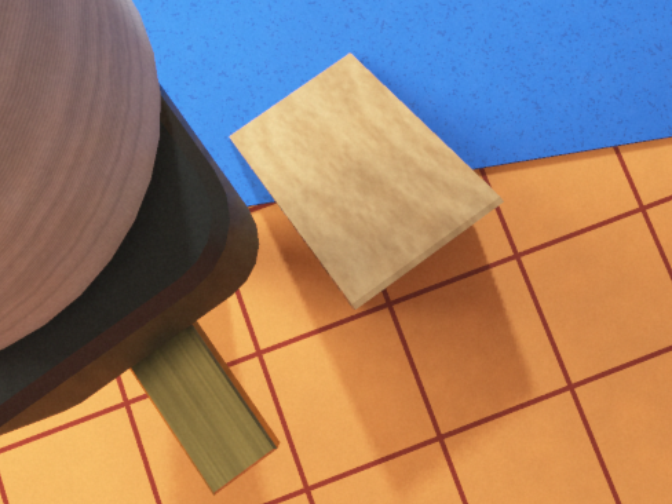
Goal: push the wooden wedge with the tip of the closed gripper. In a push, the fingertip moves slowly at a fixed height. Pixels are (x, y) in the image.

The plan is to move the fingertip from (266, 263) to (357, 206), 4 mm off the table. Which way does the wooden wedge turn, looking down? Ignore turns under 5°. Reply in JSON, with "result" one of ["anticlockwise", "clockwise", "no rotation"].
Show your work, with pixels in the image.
In the image, it goes mostly right.
The center of mass is at (371, 196). Projected to the push's height, it's at (369, 201).
The push's line passes through the center of mass.
Pushing right, through the center of mass, slides it with almost no turn.
Answer: {"result": "no rotation"}
